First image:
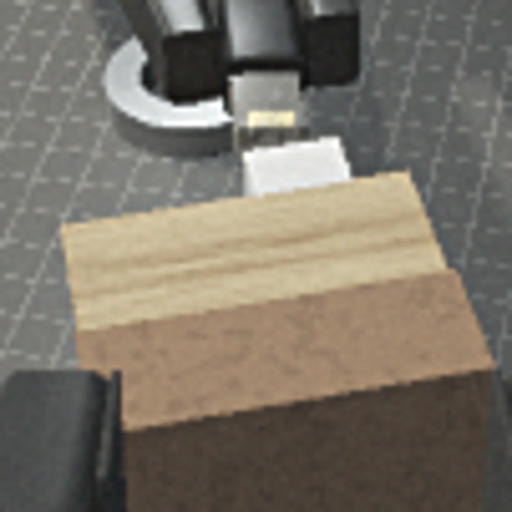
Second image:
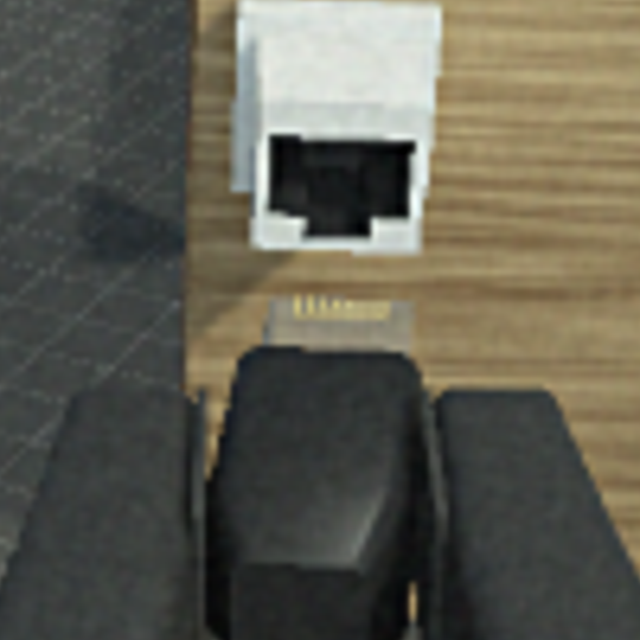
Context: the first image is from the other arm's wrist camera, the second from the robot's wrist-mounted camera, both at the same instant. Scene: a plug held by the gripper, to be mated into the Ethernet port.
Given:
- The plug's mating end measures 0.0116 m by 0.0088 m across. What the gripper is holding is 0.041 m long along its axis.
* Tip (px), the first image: (272, 142)
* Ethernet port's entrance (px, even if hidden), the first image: (291, 180)
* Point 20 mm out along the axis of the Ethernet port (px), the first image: (267, 107)
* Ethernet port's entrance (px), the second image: (340, 178)
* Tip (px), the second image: (341, 333)
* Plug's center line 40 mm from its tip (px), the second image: (300, 608)
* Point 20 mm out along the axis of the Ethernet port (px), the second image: (348, 281)
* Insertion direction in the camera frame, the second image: [0.00, -0.53, 0.85]
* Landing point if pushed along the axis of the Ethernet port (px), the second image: (334, 237)
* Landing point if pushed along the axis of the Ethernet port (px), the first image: (293, 208)
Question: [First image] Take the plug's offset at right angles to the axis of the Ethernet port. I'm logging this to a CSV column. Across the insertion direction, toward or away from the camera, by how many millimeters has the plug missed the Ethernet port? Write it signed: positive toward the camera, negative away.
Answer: -6
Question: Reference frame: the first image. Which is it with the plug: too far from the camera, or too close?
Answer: Too far from the camera, 6 mm.
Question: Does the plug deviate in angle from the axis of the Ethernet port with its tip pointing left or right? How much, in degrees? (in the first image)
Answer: Left, 6.0°
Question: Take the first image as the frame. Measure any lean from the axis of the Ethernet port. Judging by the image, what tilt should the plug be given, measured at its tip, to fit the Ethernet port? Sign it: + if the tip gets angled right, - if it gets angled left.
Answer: 6.0°
